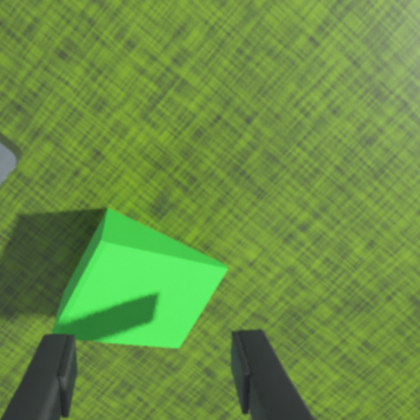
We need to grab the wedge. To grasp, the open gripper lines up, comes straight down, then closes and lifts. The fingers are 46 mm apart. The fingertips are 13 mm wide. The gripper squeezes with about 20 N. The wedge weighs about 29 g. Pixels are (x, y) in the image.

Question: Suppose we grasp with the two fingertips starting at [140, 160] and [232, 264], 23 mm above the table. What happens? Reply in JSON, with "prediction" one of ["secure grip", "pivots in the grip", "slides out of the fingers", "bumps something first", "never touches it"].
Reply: {"prediction": "never touches it"}
